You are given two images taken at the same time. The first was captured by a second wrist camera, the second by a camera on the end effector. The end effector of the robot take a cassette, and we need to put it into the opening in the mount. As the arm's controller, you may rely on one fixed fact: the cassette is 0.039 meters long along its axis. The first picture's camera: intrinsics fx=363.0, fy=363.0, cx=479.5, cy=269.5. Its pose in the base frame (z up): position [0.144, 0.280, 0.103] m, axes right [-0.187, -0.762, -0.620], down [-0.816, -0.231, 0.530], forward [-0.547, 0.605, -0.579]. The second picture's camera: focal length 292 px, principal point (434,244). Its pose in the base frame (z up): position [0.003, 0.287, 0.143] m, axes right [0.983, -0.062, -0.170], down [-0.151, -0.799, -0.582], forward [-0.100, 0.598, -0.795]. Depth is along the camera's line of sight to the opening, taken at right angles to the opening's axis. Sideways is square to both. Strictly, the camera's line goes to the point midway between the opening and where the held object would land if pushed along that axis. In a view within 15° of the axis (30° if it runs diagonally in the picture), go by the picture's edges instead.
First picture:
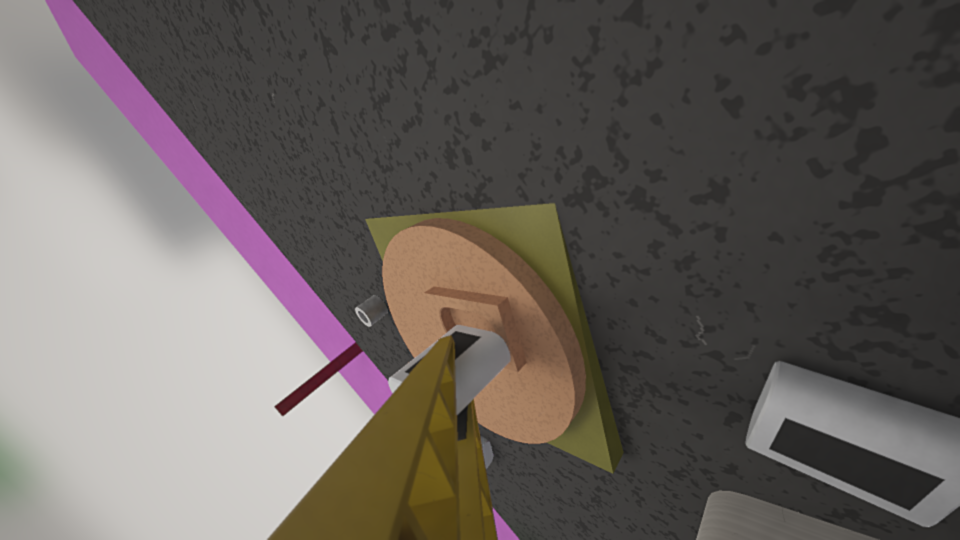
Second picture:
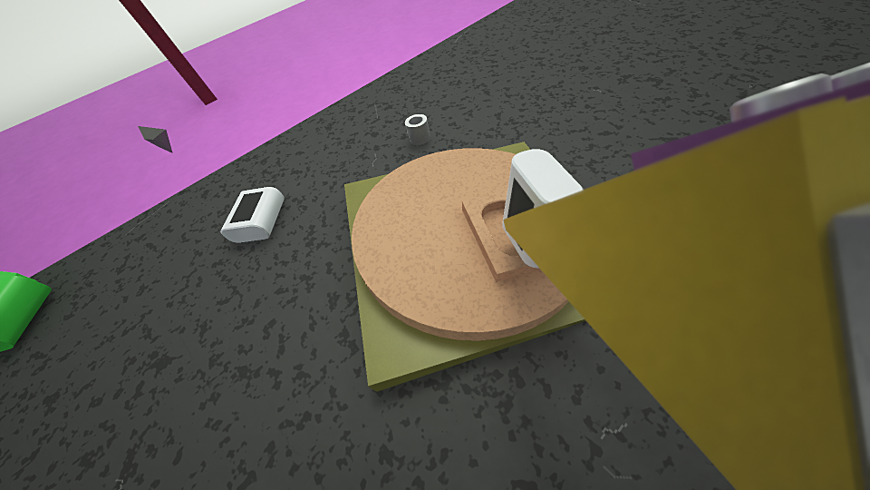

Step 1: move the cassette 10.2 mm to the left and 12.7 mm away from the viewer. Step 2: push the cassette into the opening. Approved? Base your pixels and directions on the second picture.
Yes. It's already straight, so go ahead.
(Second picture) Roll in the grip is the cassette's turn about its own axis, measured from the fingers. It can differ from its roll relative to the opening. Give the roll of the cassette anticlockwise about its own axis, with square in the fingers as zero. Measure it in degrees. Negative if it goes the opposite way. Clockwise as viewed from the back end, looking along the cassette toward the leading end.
0
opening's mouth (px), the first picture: (467,330)
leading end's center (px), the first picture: (481,342)
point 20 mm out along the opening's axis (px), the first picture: (437,354)
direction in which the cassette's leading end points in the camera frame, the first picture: [0.65, -0.45, 0.61]
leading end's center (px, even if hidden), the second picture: (528,240)
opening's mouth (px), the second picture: (509,225)
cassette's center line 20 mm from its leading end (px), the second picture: (536,209)
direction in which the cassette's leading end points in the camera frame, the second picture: [0.08, 0.61, 0.79]
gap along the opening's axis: 6.8 mm
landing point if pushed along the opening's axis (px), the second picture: (525,248)
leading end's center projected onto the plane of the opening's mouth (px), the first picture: (491,334)
